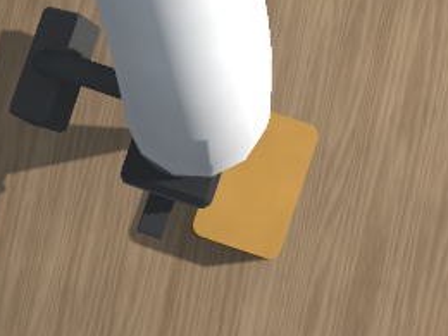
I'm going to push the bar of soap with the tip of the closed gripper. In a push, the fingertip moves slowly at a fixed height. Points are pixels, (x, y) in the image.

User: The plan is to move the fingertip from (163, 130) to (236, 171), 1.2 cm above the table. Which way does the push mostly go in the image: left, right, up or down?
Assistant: right

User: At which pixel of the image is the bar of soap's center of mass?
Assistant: (253, 181)

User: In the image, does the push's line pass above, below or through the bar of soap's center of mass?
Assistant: Through it

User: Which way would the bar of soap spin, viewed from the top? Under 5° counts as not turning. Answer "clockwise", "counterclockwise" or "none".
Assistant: none
